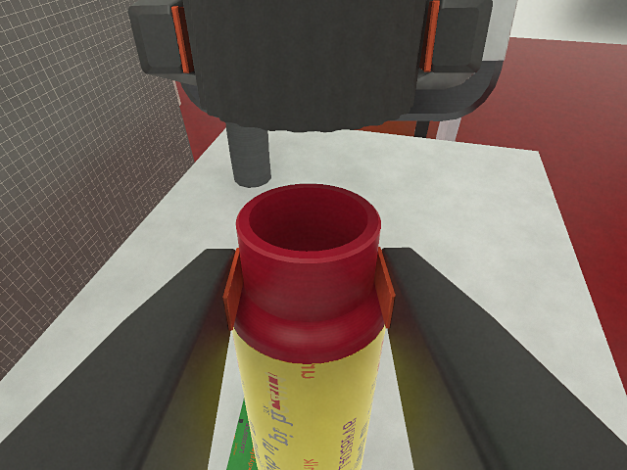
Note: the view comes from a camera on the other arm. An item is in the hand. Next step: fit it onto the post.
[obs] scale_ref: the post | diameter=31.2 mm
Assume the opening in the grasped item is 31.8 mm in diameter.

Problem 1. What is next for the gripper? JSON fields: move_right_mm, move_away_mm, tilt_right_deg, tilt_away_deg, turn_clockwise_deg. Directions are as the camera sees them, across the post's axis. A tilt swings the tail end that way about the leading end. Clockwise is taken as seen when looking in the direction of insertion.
{"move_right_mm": 0.2, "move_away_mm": 0.0, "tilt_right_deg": 0, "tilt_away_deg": 0, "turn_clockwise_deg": 0}
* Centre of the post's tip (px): (308, 215)
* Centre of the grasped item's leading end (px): (307, 97)
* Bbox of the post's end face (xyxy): [238, 183, 378, 258]
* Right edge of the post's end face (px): (377, 215)
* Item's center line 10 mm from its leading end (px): (306, 33)
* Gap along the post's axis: 25 mm
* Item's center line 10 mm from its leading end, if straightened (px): (307, 33)
